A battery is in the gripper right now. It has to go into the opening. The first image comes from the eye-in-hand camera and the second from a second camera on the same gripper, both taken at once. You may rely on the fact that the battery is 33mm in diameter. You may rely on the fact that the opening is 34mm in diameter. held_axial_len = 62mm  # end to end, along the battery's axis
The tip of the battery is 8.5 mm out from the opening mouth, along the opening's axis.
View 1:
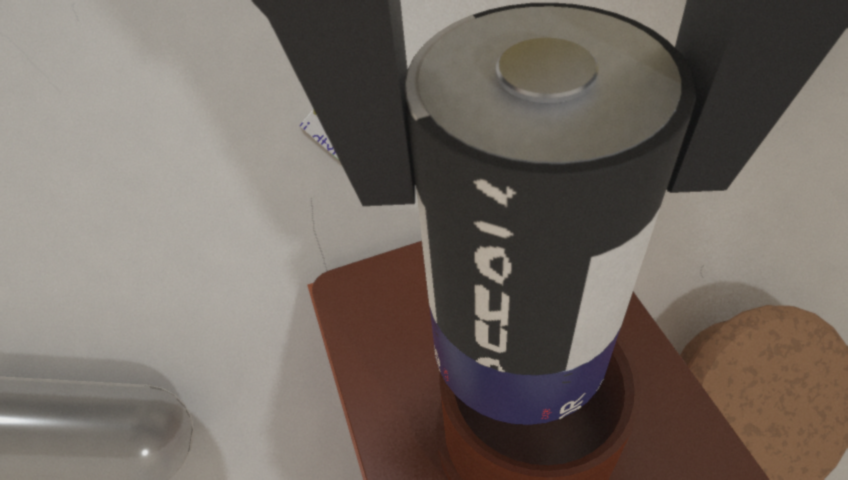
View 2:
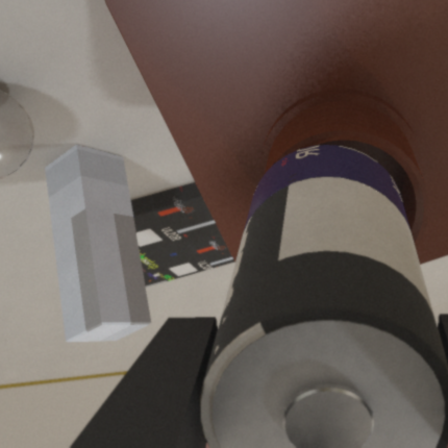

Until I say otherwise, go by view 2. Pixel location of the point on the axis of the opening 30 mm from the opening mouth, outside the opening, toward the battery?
x=347, y=279
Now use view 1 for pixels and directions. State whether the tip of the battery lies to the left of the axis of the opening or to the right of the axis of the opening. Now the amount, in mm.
4.3 mm left
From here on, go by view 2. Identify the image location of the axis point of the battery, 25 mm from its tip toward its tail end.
x=327, y=275
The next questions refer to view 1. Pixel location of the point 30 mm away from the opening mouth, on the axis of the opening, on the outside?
x=551, y=290
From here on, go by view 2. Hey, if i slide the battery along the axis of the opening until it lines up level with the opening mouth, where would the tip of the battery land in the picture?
x=326, y=201
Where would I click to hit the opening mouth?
x=343, y=212
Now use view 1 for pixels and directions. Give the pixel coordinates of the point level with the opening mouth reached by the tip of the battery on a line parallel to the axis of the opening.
x=517, y=364
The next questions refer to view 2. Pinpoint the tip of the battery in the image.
x=327, y=216
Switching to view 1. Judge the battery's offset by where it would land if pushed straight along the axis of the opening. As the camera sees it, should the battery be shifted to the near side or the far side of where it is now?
the near side
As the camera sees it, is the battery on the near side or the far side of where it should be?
the far side
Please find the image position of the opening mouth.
x=538, y=377
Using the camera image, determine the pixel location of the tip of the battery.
x=519, y=342
